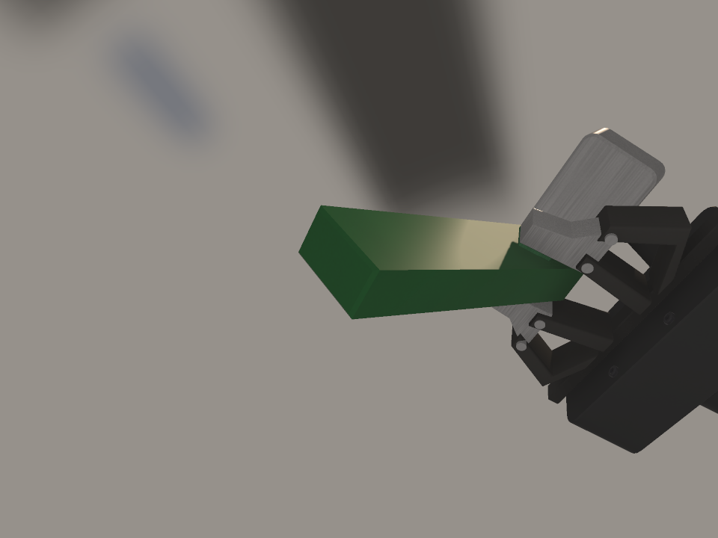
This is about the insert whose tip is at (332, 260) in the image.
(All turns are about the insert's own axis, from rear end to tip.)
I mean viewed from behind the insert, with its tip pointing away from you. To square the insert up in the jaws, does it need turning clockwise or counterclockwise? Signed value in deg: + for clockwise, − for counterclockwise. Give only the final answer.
-5

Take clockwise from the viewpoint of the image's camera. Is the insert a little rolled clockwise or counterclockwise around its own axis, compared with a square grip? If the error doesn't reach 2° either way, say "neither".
counterclockwise
